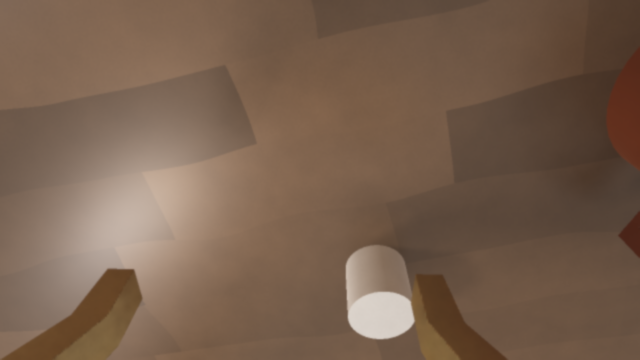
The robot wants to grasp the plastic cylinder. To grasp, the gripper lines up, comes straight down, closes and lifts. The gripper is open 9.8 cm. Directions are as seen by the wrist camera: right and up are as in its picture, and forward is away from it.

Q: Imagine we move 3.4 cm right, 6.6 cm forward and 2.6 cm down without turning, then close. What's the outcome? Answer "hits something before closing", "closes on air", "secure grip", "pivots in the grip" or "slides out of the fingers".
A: secure grip

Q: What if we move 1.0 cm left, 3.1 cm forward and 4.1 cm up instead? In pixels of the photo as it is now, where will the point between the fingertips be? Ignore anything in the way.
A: [258, 174]

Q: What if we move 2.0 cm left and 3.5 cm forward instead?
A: [237, 266]
